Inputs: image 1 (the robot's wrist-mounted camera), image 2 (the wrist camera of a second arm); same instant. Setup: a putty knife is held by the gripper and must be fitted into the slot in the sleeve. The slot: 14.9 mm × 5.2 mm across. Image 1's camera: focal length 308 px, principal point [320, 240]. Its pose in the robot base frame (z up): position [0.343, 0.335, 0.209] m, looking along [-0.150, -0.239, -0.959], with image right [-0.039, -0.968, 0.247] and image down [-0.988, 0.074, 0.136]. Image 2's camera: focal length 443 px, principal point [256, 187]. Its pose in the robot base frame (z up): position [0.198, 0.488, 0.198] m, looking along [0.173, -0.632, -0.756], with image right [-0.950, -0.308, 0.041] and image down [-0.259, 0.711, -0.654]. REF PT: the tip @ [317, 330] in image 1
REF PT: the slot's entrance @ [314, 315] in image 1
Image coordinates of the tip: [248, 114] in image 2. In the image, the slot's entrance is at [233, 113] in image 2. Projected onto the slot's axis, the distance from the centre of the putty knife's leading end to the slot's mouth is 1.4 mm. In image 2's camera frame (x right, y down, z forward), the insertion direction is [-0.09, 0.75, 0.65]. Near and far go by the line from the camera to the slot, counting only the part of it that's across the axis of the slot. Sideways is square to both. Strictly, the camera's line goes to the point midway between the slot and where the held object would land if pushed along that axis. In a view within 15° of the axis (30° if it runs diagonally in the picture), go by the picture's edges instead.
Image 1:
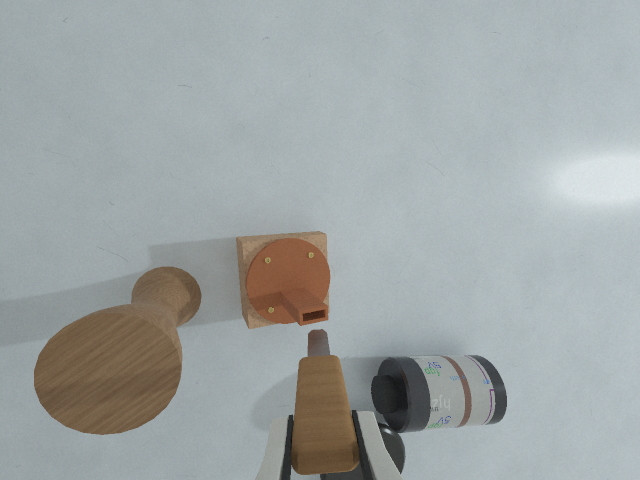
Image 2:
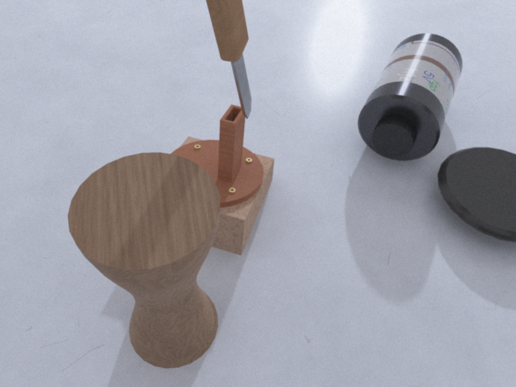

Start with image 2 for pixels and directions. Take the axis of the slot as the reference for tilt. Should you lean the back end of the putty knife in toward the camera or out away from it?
away
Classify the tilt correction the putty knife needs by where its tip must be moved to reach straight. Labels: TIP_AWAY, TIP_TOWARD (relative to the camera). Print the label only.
TIP_TOWARD
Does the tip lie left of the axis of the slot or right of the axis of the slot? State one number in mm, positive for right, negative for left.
9.1
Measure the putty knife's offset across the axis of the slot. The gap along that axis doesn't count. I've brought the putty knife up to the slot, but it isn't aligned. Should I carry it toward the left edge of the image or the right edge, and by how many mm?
The left edge, 9.1 mm
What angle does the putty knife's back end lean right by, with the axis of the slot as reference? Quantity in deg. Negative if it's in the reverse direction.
-12
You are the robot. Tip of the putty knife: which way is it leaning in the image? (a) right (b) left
a
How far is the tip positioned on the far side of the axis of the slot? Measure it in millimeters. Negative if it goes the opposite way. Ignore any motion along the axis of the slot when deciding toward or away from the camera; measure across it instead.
-1.6
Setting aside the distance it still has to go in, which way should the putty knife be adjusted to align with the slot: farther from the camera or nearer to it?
Farther
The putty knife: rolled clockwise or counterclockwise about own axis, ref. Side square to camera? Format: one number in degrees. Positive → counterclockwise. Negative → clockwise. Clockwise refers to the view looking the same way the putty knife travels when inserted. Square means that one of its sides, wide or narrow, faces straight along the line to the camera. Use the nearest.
-27
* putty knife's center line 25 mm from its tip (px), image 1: [318, 345]
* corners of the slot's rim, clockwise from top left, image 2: [233, 106], [241, 108], [233, 121], [224, 118]
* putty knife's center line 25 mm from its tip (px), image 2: [242, 84]
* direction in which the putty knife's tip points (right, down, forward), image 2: [0.12, 0.51, 0.85]
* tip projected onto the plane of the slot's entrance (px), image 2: [248, 116]
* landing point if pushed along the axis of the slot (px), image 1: [316, 329]
